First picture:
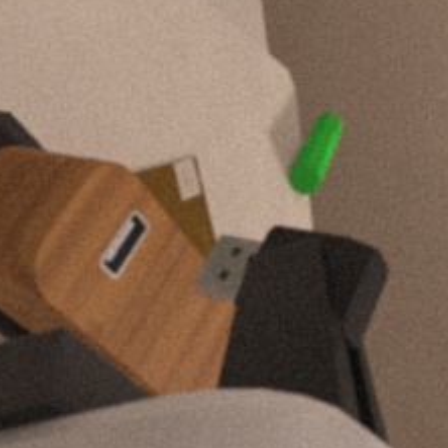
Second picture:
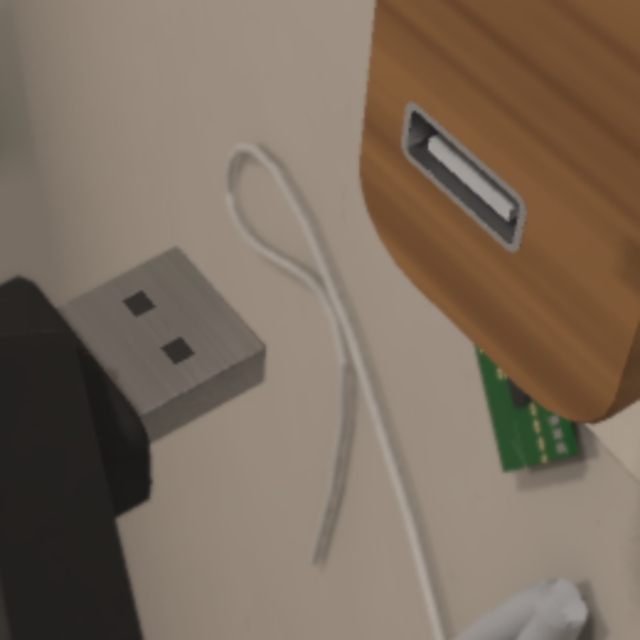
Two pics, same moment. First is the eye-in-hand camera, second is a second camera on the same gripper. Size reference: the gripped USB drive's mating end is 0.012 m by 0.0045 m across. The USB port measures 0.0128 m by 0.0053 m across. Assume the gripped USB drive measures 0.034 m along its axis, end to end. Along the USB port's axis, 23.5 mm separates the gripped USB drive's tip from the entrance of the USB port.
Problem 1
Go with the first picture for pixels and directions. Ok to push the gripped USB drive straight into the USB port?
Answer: Yes. It's lined up and straight, so guide it straight in.
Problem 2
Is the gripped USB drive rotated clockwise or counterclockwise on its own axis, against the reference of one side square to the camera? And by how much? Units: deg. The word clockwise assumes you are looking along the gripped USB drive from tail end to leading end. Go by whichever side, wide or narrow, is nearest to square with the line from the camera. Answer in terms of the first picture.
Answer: Clockwise, 25°
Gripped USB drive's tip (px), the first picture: (211,264)
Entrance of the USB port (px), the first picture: (125,244)
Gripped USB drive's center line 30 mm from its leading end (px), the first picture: (348,293)
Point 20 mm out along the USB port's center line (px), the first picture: (197,262)
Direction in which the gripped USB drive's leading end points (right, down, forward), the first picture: [-0.86, -0.13, 0.50]
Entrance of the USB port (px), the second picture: (461,176)
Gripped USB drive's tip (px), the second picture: (221,311)
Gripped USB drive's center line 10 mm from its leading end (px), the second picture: (110,370)
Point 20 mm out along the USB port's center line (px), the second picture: (259,290)
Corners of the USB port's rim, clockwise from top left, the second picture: (412,107), (521,203), (512,247), (406,151)
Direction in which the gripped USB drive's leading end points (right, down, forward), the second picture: [0.86, -0.44, 0.26]
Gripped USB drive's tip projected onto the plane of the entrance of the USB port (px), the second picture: (460,176)
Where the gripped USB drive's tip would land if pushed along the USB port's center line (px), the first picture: (125,243)
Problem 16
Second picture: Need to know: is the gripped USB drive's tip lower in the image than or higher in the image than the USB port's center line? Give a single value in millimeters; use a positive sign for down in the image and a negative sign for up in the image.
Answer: 0
